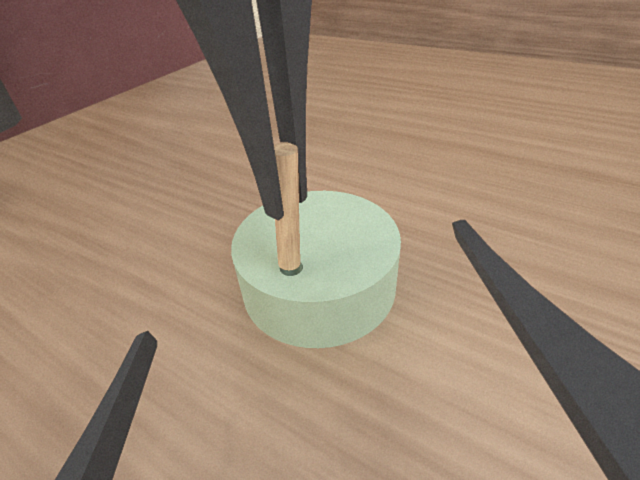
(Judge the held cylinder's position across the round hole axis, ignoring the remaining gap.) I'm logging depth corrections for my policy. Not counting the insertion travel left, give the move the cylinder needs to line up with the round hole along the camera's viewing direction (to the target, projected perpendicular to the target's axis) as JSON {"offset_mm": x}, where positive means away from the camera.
{"offset_mm": 1.4}
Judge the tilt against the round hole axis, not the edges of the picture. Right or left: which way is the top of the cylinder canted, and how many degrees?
Right, 4 degrees
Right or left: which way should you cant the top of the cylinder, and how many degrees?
Left, 4 degrees
